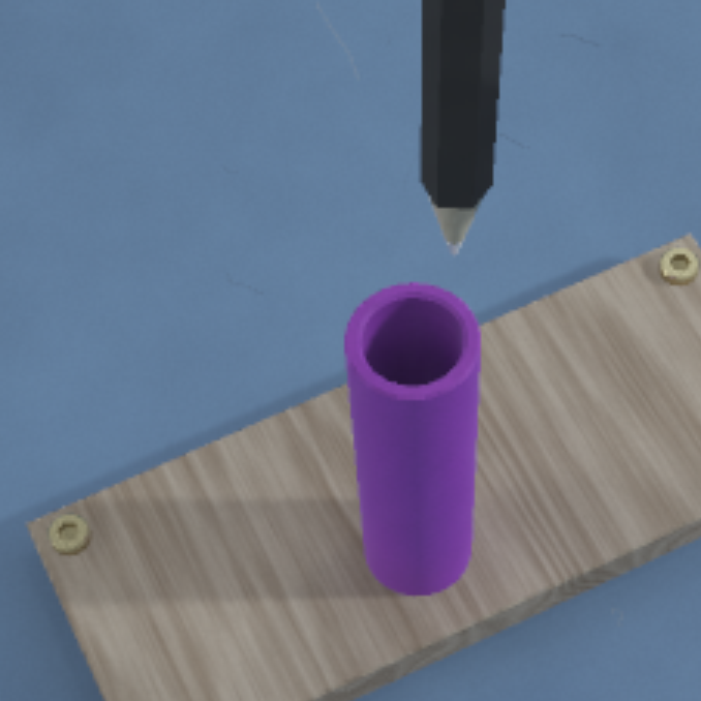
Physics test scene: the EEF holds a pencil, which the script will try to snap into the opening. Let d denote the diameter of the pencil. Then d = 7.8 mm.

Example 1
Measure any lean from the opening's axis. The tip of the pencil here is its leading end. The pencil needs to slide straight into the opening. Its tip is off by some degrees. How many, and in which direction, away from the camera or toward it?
3 degrees, toward the camera.
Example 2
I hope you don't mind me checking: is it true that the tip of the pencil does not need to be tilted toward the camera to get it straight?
Yes
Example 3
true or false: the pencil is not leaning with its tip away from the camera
true
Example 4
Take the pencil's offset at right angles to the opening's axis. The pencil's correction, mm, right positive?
-4.9 mm
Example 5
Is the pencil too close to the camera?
No.
